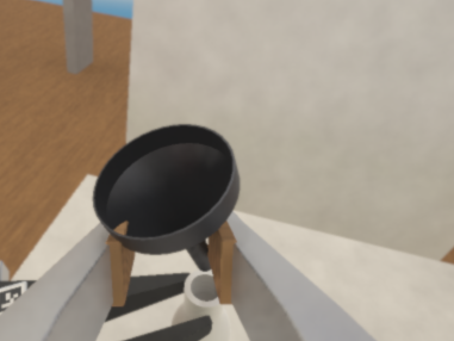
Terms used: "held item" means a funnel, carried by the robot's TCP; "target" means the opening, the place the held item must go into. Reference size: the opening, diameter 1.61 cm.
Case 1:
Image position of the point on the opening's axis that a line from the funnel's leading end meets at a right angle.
(207, 272)
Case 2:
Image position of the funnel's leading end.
(205, 263)
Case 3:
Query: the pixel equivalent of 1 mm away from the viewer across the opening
1.7
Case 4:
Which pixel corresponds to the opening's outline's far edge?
(207, 274)
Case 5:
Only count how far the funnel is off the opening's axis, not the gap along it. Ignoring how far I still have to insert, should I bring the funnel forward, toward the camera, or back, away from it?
I should bring it forward.
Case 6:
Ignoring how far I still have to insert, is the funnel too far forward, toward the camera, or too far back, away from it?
It's too far back.
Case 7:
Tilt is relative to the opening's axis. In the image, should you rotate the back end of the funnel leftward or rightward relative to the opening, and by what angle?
Rightward, 16°
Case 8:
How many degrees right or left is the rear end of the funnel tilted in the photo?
16° left.
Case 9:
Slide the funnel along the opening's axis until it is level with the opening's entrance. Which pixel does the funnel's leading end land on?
(203, 278)
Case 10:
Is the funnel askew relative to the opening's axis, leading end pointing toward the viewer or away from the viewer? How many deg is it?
Away, 9°
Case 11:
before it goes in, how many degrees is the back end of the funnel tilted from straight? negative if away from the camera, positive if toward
+9°
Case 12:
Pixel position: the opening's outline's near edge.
(204, 301)
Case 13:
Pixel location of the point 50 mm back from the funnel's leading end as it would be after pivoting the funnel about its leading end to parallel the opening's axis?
(213, 193)
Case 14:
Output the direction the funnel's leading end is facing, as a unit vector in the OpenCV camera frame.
[0.32, 0.61, 0.73]
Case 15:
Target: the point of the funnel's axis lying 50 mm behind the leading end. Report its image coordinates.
(176, 206)
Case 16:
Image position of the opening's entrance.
(205, 287)
